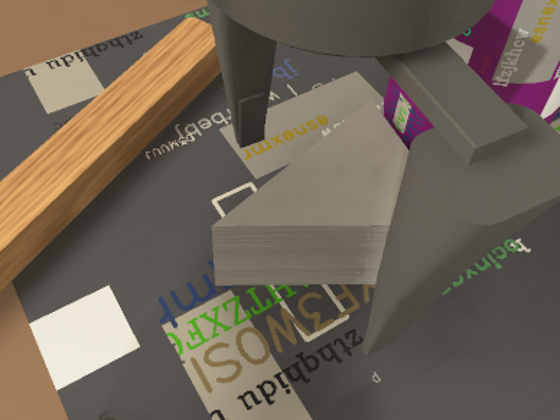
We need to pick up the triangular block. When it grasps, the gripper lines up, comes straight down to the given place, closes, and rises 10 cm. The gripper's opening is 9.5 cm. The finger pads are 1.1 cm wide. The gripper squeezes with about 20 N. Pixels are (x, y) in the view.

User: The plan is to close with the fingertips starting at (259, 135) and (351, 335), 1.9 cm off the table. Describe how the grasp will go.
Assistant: It's held firmly, and lifts cleanly.
